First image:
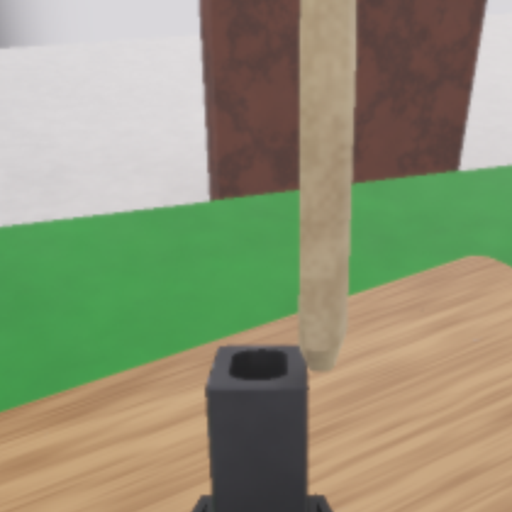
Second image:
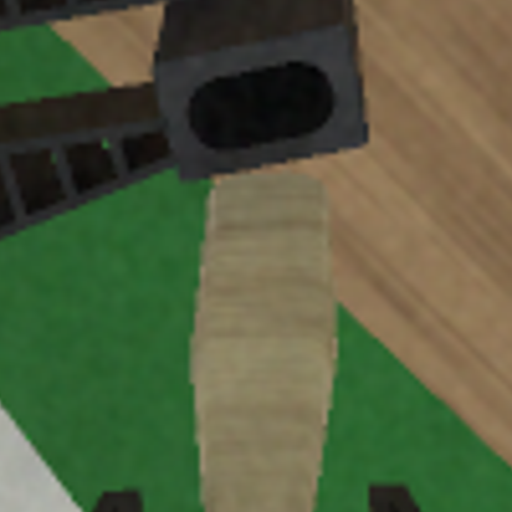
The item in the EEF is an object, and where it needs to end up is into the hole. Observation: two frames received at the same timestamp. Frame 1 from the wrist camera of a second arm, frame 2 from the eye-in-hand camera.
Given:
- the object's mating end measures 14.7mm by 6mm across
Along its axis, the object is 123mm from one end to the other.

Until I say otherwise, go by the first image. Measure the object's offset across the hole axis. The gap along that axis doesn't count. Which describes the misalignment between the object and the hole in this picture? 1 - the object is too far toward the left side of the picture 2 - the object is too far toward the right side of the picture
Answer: 2
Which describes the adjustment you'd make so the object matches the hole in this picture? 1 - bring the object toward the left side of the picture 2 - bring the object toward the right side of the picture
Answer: 1
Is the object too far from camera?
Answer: No
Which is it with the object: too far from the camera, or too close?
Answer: Too close to the camera, 1.0 mm.
